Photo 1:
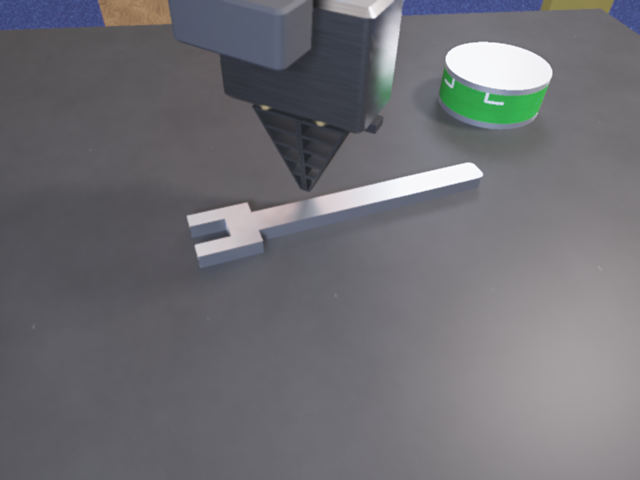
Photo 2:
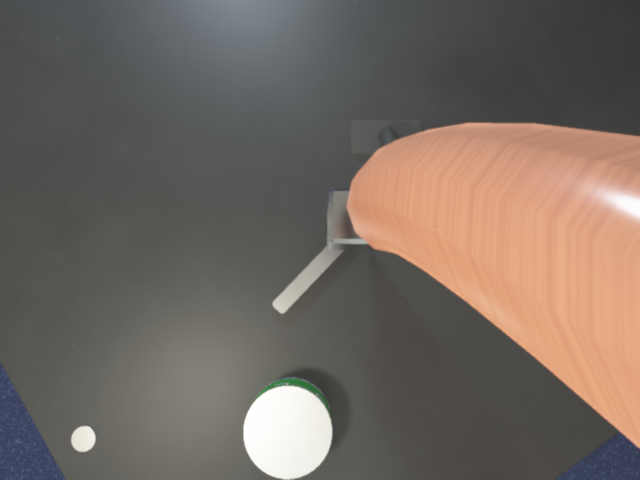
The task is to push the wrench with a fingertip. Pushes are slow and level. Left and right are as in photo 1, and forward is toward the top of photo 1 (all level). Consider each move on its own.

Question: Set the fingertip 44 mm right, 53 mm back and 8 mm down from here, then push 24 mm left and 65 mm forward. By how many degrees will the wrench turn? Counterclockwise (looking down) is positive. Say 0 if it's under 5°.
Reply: 19

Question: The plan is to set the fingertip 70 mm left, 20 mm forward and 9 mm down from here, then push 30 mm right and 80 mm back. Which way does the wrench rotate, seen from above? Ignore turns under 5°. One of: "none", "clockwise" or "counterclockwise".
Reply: counterclockwise

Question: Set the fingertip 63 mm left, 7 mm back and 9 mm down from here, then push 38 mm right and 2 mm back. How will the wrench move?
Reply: It slides along with almost no turn.

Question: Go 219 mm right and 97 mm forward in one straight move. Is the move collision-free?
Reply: Yes

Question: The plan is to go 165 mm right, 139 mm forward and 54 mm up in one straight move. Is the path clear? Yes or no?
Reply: Yes

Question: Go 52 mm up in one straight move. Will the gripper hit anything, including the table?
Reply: No
